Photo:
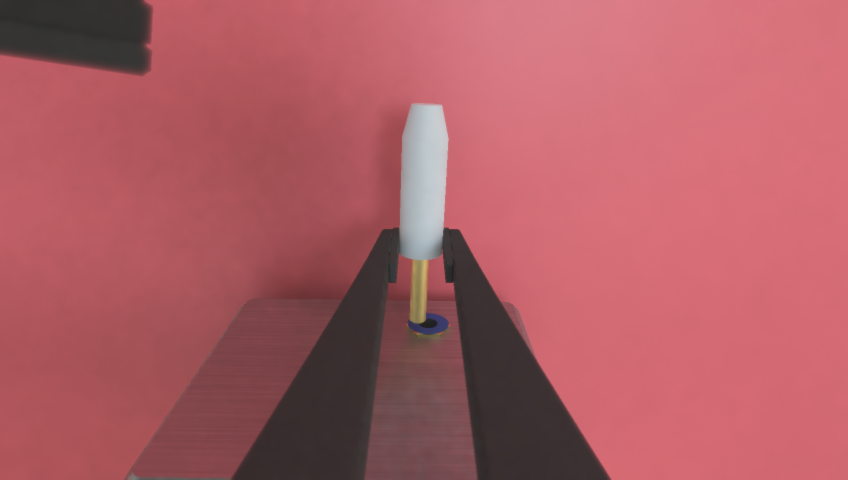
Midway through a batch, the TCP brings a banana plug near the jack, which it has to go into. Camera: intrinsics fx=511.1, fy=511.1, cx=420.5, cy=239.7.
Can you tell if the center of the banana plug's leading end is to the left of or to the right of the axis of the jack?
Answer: Left
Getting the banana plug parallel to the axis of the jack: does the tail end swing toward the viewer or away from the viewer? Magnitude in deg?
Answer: Toward, 2°
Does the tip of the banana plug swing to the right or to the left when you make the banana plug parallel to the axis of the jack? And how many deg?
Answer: Right, 1°
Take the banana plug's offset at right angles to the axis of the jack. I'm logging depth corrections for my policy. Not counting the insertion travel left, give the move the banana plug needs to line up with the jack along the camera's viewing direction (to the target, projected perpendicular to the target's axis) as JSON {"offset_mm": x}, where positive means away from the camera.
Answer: {"offset_mm": 2.1}
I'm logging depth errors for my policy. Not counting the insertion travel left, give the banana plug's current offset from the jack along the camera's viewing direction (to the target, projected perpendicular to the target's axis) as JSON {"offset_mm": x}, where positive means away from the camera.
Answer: {"offset_mm": -2.1}
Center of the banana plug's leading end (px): x=417, y=321
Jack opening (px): x=428, y=323
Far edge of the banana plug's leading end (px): x=417, y=318
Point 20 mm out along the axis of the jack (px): x=429, y=249
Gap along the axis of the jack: 1.7 mm
